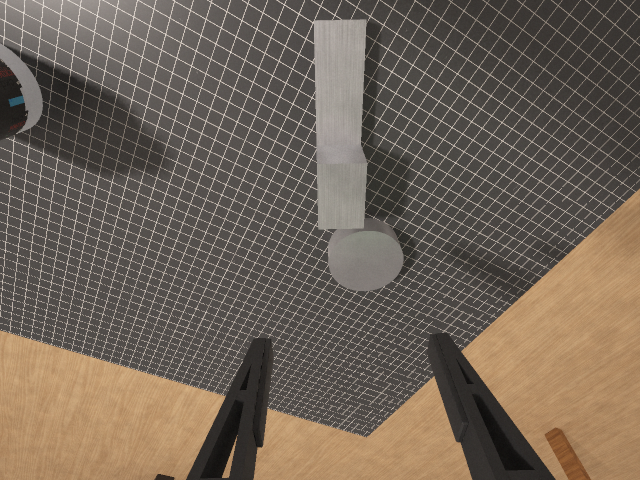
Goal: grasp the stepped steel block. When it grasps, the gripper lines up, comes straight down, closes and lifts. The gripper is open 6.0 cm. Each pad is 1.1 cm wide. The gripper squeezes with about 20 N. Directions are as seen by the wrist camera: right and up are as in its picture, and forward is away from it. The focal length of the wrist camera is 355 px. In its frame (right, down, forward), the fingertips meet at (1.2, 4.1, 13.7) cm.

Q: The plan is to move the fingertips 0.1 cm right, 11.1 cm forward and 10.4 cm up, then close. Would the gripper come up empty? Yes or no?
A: No

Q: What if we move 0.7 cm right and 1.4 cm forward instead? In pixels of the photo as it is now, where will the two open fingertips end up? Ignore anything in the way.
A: (292, 337) and (433, 333)

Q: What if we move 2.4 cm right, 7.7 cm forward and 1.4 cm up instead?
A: (330, 286) and (429, 283)
